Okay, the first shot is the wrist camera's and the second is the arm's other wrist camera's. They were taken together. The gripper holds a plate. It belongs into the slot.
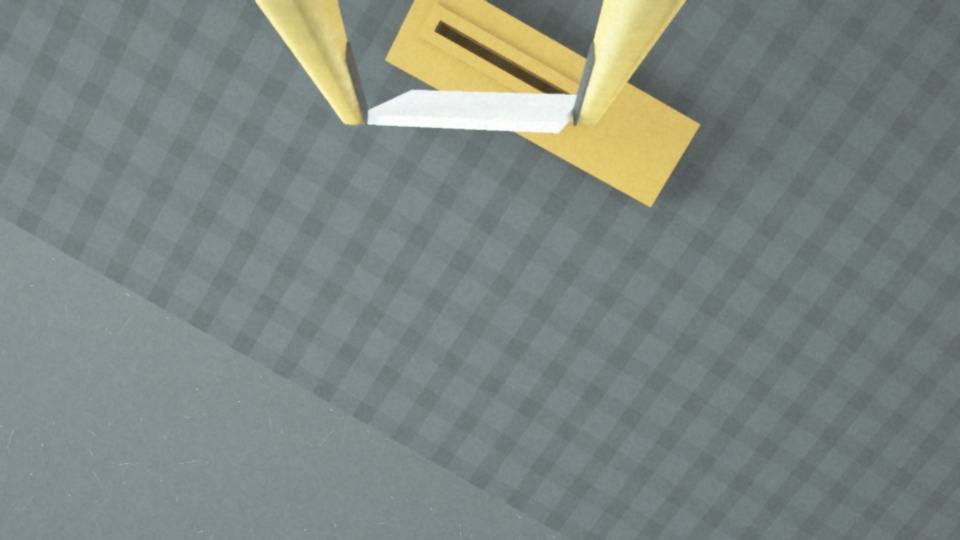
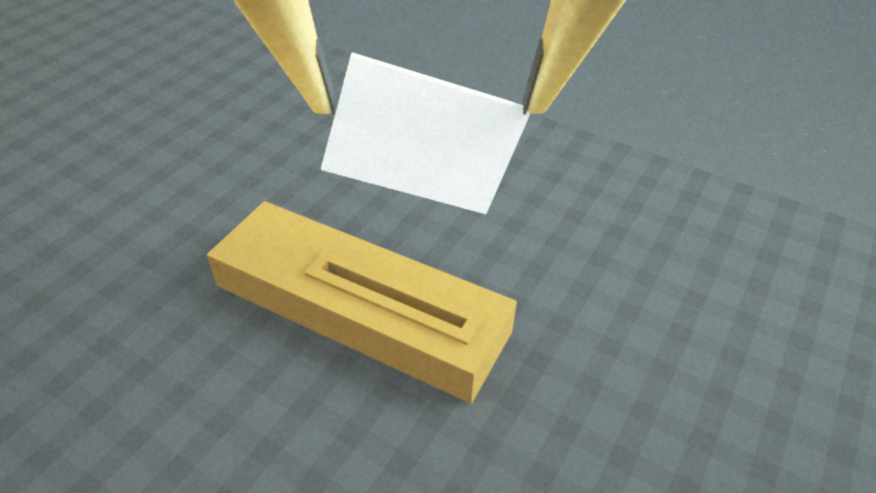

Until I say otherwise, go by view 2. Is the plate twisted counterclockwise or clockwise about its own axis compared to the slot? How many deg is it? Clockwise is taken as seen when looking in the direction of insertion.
28 degrees counterclockwise
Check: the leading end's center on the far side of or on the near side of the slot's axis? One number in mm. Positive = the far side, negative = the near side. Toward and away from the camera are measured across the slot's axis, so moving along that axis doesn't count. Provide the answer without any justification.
11.0
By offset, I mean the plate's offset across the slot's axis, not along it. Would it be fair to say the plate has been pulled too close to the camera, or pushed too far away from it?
pushed
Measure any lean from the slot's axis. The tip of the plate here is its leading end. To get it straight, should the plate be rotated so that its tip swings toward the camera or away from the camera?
Away from the camera
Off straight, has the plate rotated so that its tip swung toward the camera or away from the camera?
Toward the camera
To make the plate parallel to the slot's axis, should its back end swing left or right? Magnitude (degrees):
19 degrees left
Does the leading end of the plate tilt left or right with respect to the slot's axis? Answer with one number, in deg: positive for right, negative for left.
-19
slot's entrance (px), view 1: (508, 65)
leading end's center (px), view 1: (495, 96)
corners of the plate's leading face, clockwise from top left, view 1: (412, 90), (585, 95), (584, 103), (412, 97)
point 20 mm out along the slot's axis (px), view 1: (510, 63)
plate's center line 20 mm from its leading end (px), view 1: (477, 108)
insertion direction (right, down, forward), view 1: [0.00, -0.23, 0.97]
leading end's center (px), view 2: (405, 190)
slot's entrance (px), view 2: (391, 293)
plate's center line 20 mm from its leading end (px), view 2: (423, 140)
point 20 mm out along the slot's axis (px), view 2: (389, 256)
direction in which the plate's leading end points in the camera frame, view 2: [-0.31, 0.79, 0.53]
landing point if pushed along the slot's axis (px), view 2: (408, 270)
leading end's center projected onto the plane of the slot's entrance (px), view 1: (492, 96)
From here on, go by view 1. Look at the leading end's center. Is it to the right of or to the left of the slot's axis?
left
